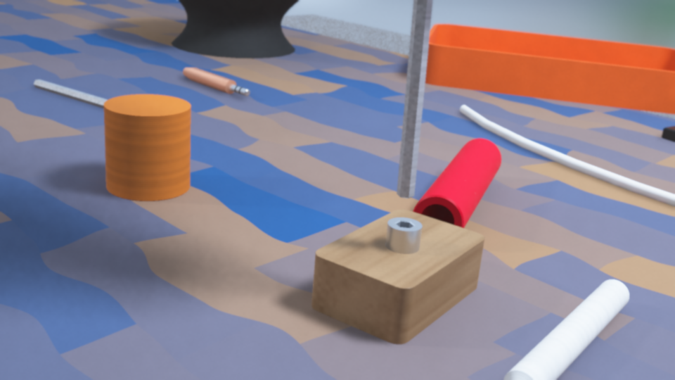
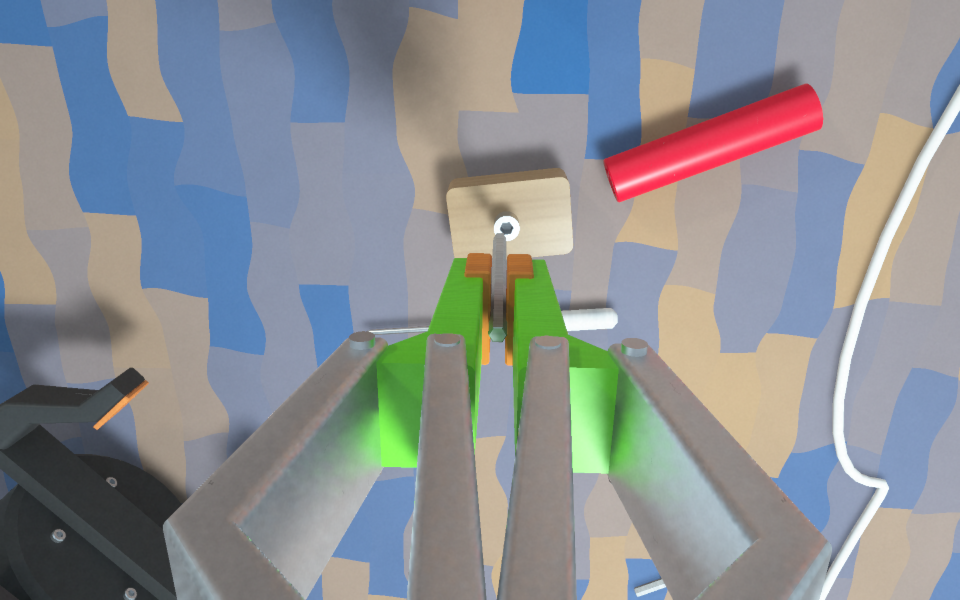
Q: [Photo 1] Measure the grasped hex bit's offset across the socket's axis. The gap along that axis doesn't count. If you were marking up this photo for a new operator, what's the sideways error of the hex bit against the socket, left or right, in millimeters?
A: Left, 0.7 mm

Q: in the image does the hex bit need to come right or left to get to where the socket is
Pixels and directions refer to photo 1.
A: right

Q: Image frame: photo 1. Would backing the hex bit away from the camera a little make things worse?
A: No

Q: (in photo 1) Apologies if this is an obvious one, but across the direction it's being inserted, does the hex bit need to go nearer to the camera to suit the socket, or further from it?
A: further

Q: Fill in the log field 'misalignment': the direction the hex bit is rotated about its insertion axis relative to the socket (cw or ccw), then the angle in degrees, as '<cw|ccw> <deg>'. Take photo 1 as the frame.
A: cw 7

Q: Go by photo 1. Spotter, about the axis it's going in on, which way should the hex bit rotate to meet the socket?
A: Counterclockwise

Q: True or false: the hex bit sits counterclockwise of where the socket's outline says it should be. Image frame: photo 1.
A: False.
